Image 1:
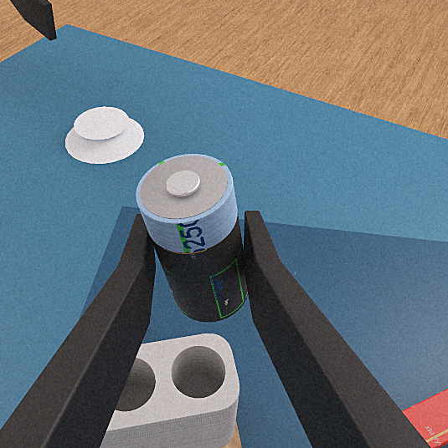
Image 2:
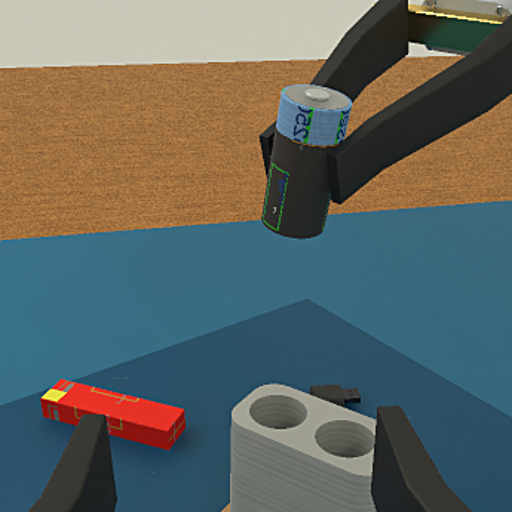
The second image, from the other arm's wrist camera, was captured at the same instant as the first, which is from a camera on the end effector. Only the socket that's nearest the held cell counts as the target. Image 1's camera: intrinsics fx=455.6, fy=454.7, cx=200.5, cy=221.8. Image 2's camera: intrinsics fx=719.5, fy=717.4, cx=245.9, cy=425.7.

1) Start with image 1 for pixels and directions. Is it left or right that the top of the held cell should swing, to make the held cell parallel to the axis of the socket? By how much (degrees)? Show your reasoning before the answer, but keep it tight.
Tip at [211, 289]
50 mm back along its center line: [183, 185]
If it were straight, that would be at [211, 183]
The difference has a component of 28.4 px left
At about 3.81 px/mm, that's 28.4 / 3.81 = 7.5 mm
Its top leans asin(7.5 / 50) = 9° that way, so its tip points right
Final answer: Right, 9°
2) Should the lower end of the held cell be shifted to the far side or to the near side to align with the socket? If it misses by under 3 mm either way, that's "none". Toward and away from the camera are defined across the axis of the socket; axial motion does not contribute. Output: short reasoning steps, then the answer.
Image 1: tip at [211, 289], socket at [198, 371]
Image 2: tip at [292, 223], socket at [278, 411]
Let g be the gap along the axis, d the offset away from image 1's camera, and s the offset to the right in image 1
s ≈ 6.0 mm
In image 1 it looks 26.6 mm out along the axis: 0.4 g + 0.92 d - 0.03 s = 26.6
In image 2 it looks 77.1 mm out along the axis: 0.81 g - 0.46 d + 0.36 s = 77.1
Solving: g = 87.5 mm, d = -8.9 mm
Final answer: Far side
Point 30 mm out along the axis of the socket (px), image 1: [197, 343]
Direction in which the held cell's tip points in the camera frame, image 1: [0.16, 0.65, 0.74]
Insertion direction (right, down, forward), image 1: [0.01, 0.66, 0.75]
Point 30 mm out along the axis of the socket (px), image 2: [281, 357]
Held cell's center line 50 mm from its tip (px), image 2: [317, 96]
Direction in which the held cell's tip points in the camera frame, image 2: [-0.13, 0.72, 0.68]
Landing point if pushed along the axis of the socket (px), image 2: [280, 398]
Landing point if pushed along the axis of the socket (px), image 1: [210, 388]
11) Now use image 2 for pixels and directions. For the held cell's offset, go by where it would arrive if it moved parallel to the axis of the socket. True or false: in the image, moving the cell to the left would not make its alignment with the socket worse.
True
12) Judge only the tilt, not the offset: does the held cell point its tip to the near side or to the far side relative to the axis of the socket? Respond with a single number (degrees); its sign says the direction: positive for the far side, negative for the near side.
+5
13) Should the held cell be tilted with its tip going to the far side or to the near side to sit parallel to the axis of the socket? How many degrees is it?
Near side, 5°
